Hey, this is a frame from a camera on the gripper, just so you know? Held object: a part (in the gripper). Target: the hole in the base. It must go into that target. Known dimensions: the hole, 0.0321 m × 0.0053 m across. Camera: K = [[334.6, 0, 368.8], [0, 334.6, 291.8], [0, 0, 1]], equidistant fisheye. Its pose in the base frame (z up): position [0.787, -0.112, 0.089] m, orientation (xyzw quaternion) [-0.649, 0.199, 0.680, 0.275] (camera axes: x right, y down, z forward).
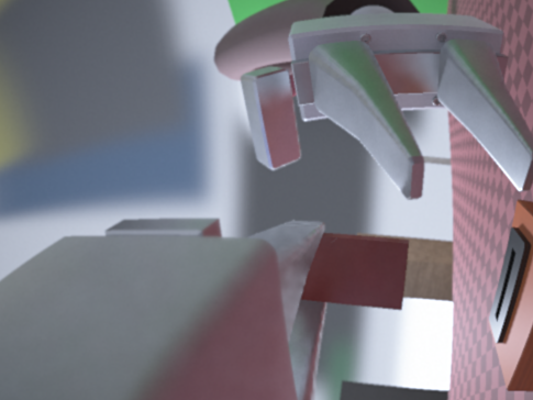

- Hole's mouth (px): [505, 286]
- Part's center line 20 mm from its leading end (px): [356, 271]
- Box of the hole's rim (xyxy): [494, 247, 516, 322]
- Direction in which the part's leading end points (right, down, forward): [0.99, 0.10, -0.09]
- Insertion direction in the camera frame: [0.99, 0.09, -0.08]
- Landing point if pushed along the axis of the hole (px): [501, 285]
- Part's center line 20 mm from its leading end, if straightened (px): [356, 272]
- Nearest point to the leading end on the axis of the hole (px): [405, 277]
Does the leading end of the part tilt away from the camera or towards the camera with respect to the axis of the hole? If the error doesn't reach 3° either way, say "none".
none
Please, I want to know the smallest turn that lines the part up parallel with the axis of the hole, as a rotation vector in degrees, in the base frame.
[1, 0, 0]
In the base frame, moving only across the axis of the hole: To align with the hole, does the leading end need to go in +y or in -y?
-y
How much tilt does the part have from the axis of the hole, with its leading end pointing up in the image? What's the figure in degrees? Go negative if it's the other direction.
-1
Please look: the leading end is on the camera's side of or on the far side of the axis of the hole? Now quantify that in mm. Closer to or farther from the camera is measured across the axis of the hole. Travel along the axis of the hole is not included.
5.2 mm to the far side
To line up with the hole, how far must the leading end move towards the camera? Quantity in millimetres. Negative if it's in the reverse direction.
5.2
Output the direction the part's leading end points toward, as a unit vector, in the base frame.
[0.00, -0.02, -1.00]
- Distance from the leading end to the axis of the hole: 5.2 mm
